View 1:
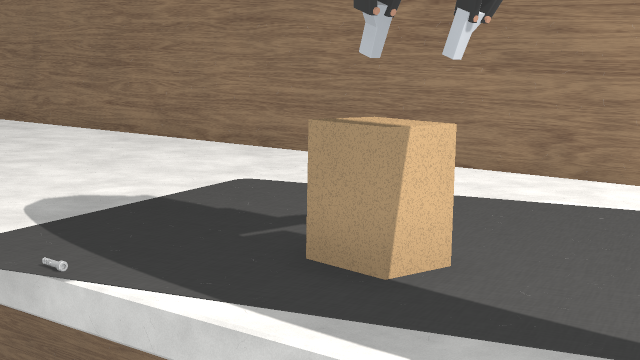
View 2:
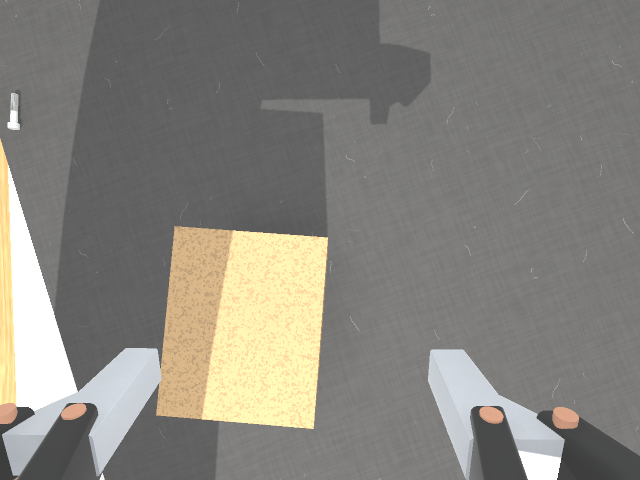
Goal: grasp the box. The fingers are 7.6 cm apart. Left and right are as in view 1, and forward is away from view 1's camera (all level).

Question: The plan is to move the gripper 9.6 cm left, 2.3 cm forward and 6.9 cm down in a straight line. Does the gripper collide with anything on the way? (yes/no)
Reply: no
